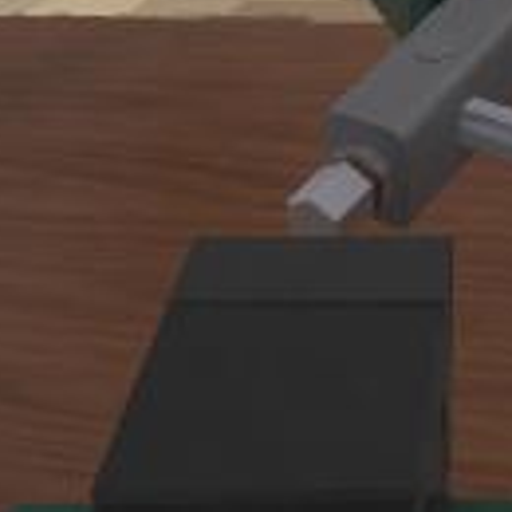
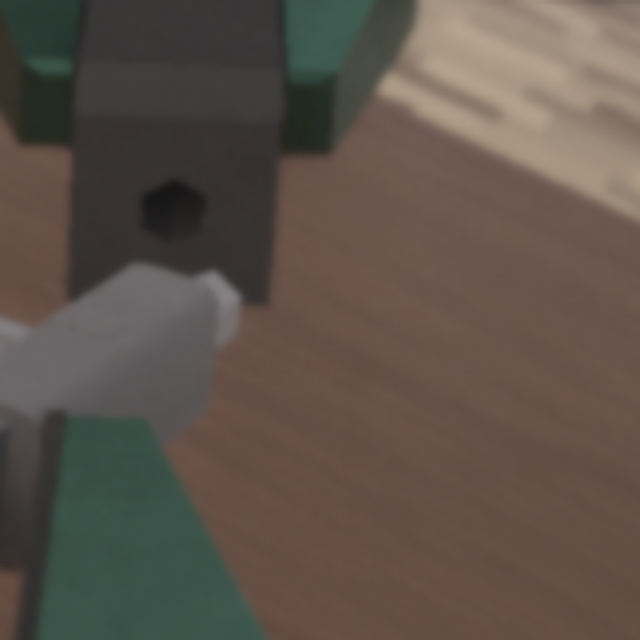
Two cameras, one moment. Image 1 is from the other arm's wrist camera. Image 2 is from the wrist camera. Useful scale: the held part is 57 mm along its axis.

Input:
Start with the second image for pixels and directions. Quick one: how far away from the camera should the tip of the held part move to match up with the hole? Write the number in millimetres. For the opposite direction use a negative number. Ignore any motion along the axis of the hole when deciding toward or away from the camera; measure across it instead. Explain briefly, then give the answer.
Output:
The second image: tip at (211,305), hole at (173,211)
The first image: tip at (312,227), hole at (326,350)
Let g be the gap along the axis, d the offset away from the second image's camera, and s the offset to the right in the second image
s ≈ 3.0 mm
In the second image it looks 6.1 mm out along the axis: 0.54 g + 0.84 d - 0.02 s = 6.1
In the first image it looks 7.6 mm out along the axis: 0.57 g - 0.81 d - 0.15 s = 7.6
Solving: g = 12.8 mm, d = -0.9 mm
Final answer: 0.9
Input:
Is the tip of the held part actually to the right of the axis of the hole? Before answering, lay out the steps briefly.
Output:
Tip at (211,305), hole at (173,211)
Gap along the axis ≈ 12.8 mm
Pushed straight in, it lands at (212,201)
Its miss has a component of 39.0 px to the right
Scale that way ≈ 13.21 px/mm
Offset = 39.0 / 13.21 = 3.0 mm
Final answer: yes
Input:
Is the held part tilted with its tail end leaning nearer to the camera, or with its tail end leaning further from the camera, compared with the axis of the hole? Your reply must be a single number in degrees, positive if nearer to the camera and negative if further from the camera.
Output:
13
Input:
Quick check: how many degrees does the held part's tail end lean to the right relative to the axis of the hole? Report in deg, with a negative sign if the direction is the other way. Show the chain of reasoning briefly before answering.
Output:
Tip at (211,305)
20 mm back along its center line: (53,423)
If it were straight, that would be at (209,516)
The difference has a component of 159.8 px to the left
At about 17.16 px/mm, that's 159.8 / 17.16 = 9.3 mm
Its tail end leans asin(9.3 / 20) = 28° that way, so its tip points to the right
Final answer: -28
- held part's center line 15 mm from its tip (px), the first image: (432,103)
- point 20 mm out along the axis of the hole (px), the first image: (368,187)
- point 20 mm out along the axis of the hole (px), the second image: (165,385)
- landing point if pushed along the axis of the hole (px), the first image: (279,336)
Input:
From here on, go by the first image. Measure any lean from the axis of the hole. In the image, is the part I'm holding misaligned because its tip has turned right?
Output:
No
